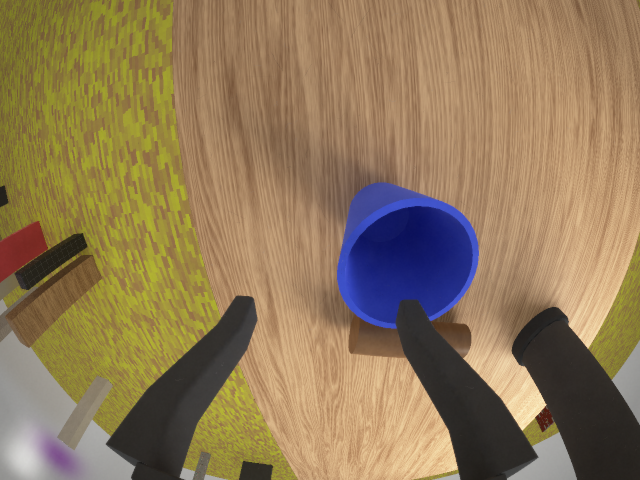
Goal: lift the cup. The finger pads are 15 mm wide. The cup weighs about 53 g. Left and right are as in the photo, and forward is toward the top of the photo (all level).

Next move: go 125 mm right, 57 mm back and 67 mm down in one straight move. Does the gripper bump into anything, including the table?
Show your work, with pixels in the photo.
Path of the gripper's tip: (326, 313) to (472, 309)
Height above the table: 96 mm to 29 mm
After 27 mm, a finger hits the cup at (438, 316).
Answer: Yes.
